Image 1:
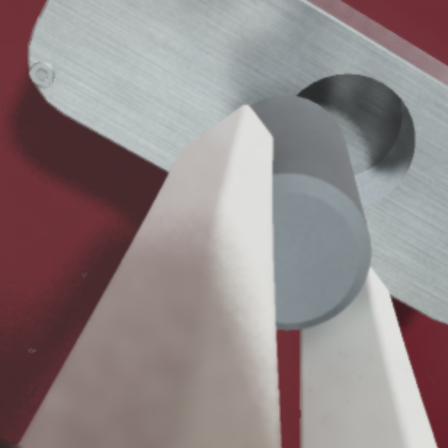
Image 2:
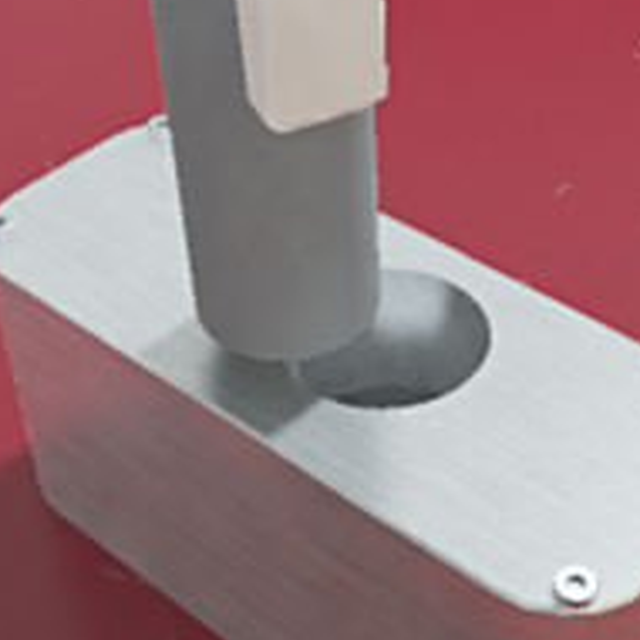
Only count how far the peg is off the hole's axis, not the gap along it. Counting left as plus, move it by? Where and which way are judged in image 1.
-12.0 mm

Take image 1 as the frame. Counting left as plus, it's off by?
12.0 mm

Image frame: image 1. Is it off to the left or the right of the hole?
left
